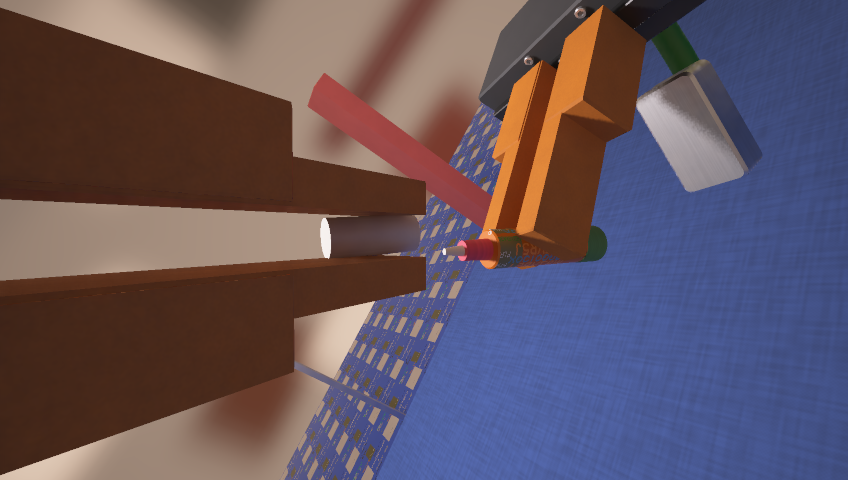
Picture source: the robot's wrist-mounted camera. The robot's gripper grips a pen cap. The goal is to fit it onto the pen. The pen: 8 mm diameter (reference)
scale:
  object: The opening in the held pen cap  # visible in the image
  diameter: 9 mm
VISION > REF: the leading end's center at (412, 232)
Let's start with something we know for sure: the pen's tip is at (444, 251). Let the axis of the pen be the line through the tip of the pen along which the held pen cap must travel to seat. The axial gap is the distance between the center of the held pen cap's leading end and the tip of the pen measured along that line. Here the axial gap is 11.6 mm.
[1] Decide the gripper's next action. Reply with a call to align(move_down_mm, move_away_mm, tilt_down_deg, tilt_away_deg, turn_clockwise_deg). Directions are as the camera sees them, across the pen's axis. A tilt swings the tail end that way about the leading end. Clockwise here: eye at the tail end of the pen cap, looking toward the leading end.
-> align(7.0, -0.1, -2, 2, 0)
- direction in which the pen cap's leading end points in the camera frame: [0.89, -0.07, 0.46]
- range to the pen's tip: 13.8 cm
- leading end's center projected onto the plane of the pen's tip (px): (443, 231)
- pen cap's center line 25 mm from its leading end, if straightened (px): (338, 234)
